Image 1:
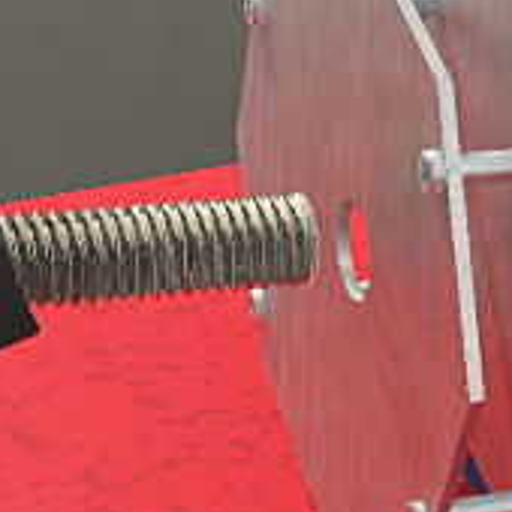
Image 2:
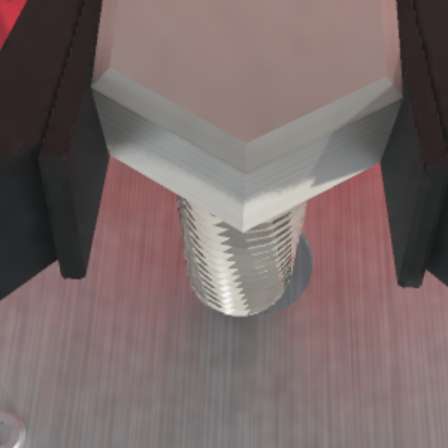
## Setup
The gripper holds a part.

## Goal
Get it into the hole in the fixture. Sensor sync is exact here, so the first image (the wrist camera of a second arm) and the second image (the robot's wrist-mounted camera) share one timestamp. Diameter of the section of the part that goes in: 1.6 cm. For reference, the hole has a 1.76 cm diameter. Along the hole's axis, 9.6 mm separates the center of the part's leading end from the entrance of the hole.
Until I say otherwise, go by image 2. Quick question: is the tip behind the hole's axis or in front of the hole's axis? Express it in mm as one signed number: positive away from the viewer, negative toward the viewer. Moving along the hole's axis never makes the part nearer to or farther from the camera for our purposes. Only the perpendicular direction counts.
-4.4

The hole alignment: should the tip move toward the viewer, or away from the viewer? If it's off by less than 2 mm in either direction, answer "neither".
Away

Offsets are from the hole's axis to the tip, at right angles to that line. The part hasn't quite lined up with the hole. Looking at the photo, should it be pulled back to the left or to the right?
It should be pulled back to the right.

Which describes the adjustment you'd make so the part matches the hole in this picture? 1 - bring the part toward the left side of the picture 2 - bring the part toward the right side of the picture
2

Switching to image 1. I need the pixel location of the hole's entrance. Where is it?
(352, 250)

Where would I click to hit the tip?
(305, 239)

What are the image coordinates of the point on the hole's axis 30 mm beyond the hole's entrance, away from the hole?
(180, 267)

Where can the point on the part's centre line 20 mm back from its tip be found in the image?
(186, 248)

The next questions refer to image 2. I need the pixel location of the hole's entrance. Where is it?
(258, 260)

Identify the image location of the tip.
(239, 265)

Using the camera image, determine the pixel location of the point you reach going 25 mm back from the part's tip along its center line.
(242, 199)

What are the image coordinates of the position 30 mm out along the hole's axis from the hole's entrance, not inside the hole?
(265, 181)

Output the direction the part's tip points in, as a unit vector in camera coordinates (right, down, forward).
[-0.03, 0.50, 0.86]

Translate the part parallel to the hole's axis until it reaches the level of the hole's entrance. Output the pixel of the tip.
(238, 285)

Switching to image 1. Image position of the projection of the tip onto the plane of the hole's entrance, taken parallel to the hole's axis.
(359, 234)
